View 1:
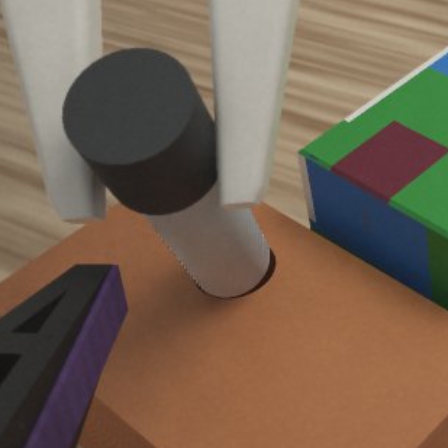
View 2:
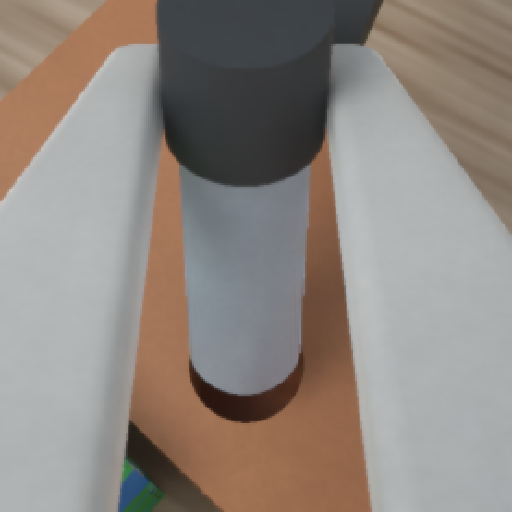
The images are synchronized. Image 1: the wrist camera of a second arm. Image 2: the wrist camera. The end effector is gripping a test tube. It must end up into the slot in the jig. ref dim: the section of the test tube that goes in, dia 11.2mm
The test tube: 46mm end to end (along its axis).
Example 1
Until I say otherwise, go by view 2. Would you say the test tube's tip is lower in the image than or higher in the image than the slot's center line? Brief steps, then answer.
Tip at (244, 351), slot at (246, 363)
Gap along the axis ≈ 2.2 mm
Pushed straight in, it lands at (245, 354)
Its miss has a component of 8.8 px up in the image
Scale that way ≈ 9.86 px/mm
Offset = 8.8 / 9.86 = 0.9 mm
Answer: Higher
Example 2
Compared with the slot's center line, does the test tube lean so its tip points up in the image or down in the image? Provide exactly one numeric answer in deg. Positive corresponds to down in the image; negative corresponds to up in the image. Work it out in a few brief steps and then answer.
Tip at (244, 351)
30 mm back along its center line: (245, 148)
If it were straight, that would be at (235, 284)
The difference has a component of 144.4 px up in the image
At about 11.89 px/mm, that's 144.4 / 11.89 = 12.1 mm
Its top leans asin(12.1 / 30) = 24° that way, so its tip points down in the image
Answer: 24
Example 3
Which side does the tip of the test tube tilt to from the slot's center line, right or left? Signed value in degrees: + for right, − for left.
-1
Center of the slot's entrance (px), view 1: (234, 267)
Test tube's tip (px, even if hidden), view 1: (231, 261)
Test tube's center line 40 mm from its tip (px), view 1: (145, 129)
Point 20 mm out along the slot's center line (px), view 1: (207, 160)
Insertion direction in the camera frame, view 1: [0.05, 0.78, 0.62]
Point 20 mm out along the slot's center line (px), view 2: (240, 325)
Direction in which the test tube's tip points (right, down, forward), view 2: [-0.01, 0.72, 0.70]
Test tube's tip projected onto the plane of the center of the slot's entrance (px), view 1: (234, 272)
